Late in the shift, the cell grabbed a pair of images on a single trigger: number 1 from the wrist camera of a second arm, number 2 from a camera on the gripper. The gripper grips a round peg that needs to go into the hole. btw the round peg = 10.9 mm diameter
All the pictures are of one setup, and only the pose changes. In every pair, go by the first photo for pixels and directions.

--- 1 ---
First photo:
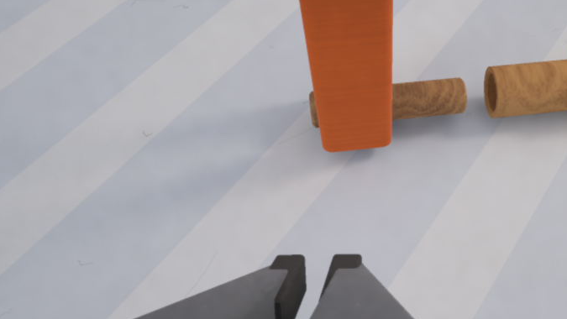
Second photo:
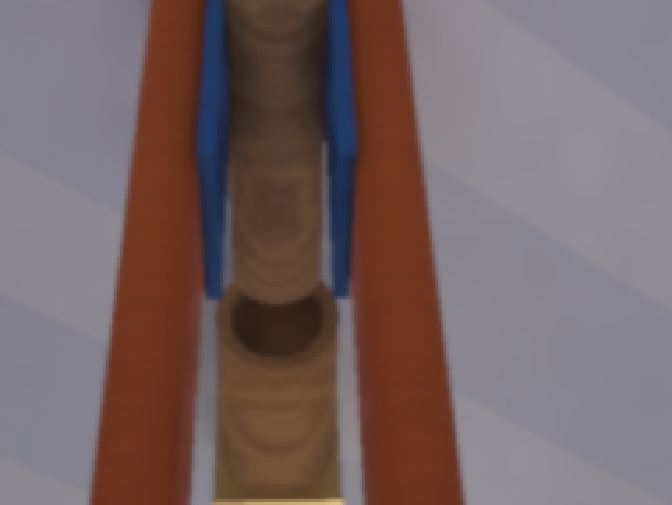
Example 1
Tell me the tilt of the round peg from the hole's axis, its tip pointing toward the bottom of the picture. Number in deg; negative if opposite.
0
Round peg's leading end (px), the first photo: x=463, y=95
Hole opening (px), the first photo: x=490, y=92
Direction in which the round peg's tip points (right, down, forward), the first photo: [0.99, -0.11, 0.10]

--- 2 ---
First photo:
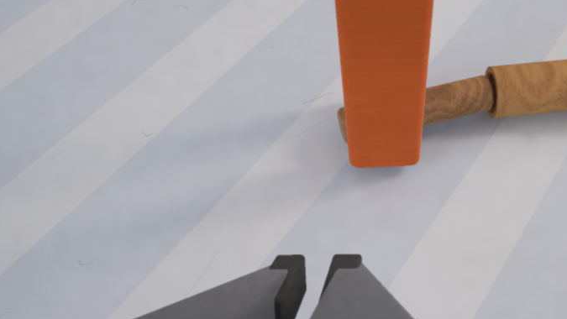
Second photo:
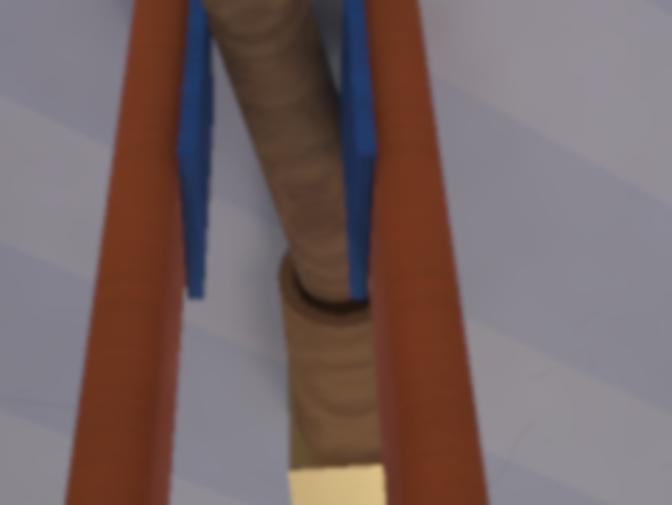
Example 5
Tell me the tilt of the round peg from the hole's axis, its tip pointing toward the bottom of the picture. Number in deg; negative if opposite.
-7
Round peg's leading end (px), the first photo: x=487, y=92
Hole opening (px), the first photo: x=490, y=92
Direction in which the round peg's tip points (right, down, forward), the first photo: [0.95, -0.25, 0.18]

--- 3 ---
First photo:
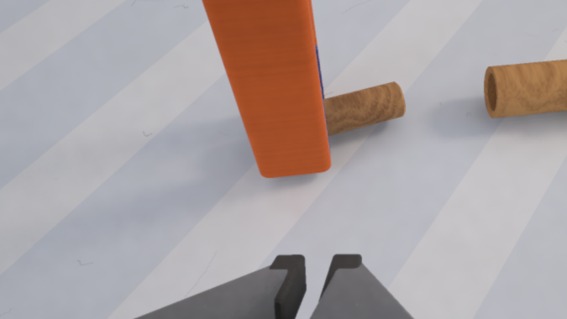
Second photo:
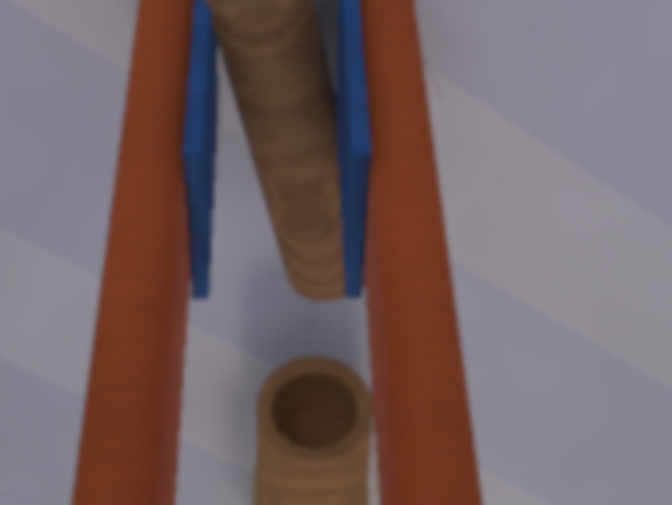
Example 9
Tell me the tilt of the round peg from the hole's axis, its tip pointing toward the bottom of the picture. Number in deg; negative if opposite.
-8
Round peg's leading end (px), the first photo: x=400, y=98
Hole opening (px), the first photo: x=490, y=92
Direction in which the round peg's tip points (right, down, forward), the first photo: [0.94, -0.28, 0.19]

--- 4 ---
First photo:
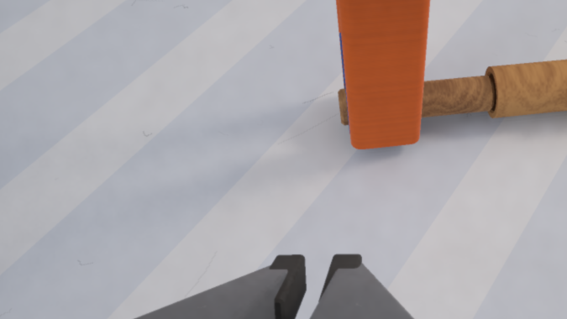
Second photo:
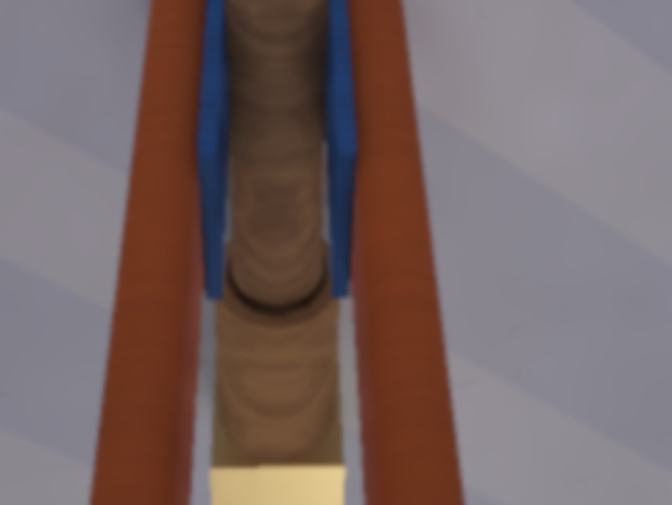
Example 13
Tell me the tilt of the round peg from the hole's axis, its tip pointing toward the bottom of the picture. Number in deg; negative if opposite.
0
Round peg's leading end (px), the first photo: x=490, y=92
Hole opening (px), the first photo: x=490, y=92
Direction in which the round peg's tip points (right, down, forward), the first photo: [0.99, -0.11, 0.10]

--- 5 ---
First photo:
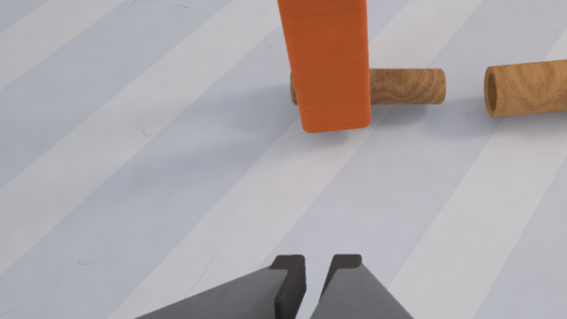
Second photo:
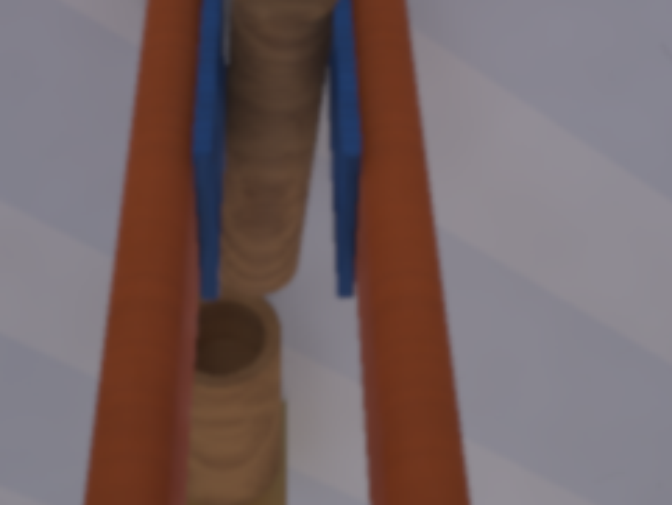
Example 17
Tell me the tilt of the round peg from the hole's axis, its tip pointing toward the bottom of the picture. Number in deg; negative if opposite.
+5
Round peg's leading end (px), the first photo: x=443, y=86
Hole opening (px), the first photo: x=490, y=92
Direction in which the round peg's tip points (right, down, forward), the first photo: [1.00, -0.02, 0.09]
